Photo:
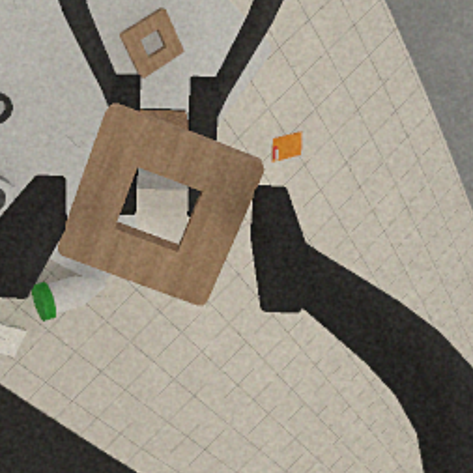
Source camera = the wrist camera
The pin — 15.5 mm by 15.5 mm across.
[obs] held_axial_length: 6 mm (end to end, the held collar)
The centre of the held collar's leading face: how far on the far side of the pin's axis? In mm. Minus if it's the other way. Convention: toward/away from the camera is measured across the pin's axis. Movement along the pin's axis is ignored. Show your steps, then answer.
Leading end at (159, 203), pin at (161, 214)
Gap along the axis ≈ 31.6 mm
Pushed straight on, it lands at (159, 171)
Its miss has a component of 42.6 px towards the camera
Scale that way ≈ 3.21 px/mm
Offset = 42.6 / 3.21 = 13.3 mm
So: -13.3
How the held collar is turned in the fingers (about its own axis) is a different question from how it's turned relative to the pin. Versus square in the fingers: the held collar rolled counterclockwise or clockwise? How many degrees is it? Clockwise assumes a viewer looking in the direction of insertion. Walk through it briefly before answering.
Across its leading end, its midline runs from (84, 175) to (234, 231)
Square in the fingers, that would run from (80, 200) to (239, 207)
So it's rolled about 19° clockwise
So: Clockwise, 19 degrees
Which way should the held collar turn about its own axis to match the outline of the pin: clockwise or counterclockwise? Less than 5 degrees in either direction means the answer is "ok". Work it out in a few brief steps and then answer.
Across its leading end, its midline runs from (84, 175) to (234, 231)
Matched to the pin, that would run from (80, 200) to (239, 207)
So it's rolled about 19° clockwise
So: Counterclockwise
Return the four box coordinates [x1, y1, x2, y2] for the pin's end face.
[135, 188, 188, 238]
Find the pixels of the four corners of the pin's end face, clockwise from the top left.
(136, 188), (188, 190), (186, 238), (135, 237)
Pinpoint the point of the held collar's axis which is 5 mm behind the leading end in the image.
(158, 209)
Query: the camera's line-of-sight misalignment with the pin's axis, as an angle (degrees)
18 degrees
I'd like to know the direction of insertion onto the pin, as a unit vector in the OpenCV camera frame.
[-0.05, -0.37, 0.93]
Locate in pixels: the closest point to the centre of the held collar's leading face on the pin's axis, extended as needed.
(161, 252)
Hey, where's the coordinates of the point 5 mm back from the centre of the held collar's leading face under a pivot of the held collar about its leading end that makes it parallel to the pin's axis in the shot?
(159, 209)
